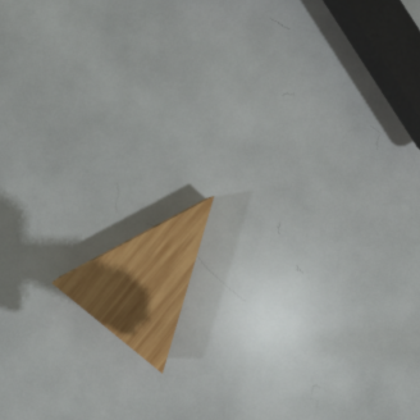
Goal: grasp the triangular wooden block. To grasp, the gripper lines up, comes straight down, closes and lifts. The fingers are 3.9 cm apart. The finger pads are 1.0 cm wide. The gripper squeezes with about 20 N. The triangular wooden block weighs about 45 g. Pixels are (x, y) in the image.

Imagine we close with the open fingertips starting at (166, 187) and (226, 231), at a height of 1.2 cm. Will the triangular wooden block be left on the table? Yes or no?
No
